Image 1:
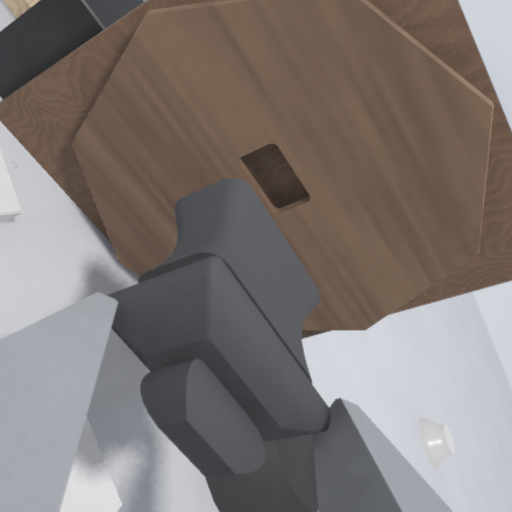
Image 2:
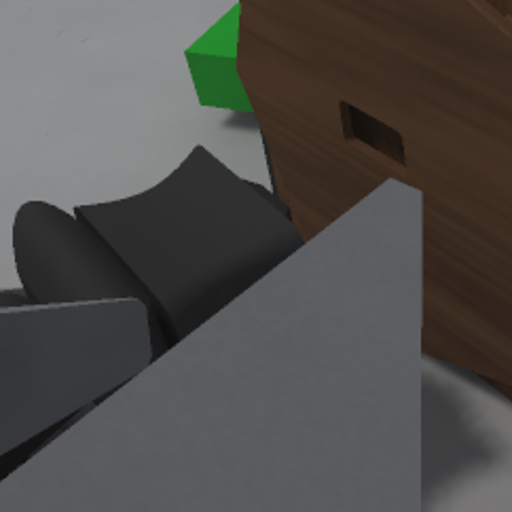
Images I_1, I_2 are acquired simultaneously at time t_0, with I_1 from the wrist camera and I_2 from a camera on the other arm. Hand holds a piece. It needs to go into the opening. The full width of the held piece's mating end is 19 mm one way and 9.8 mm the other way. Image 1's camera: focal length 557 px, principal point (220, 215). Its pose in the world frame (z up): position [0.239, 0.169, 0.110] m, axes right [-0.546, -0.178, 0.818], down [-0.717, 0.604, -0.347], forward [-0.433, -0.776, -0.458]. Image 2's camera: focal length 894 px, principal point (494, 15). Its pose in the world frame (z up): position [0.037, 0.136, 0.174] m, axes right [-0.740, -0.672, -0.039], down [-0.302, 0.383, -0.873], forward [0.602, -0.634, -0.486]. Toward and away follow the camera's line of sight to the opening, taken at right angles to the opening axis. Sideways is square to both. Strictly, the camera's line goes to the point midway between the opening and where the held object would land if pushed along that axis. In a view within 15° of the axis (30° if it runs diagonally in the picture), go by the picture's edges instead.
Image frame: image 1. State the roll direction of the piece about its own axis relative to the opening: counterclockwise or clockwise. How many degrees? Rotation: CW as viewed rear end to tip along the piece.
1° clockwise

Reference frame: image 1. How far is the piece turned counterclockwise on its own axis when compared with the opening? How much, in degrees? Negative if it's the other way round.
-1

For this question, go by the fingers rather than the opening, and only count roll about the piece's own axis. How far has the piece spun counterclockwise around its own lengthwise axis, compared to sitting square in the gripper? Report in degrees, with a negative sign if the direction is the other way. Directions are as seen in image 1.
-31

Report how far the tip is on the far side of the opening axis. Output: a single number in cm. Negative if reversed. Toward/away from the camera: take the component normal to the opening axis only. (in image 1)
+0.14

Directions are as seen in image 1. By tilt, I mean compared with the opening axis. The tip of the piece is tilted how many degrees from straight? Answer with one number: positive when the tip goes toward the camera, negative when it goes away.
-2°

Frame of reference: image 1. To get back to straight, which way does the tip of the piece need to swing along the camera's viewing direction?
Toward the camera

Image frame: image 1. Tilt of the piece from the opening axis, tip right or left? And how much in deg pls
2° right

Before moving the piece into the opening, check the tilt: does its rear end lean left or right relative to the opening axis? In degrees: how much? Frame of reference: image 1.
2° left
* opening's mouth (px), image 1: (274, 179)
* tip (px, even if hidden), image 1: (253, 240)
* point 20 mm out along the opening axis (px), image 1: (266, 223)
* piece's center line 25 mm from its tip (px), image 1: (234, 310)
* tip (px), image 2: (277, 205)
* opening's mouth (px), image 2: (372, 137)
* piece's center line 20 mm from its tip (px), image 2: (189, 256)
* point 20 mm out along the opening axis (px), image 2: (300, 182)
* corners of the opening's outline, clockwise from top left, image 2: (338, 97), (402, 133), (407, 179), (344, 141)
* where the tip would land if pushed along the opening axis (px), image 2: (371, 146)
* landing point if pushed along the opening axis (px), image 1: (265, 182)
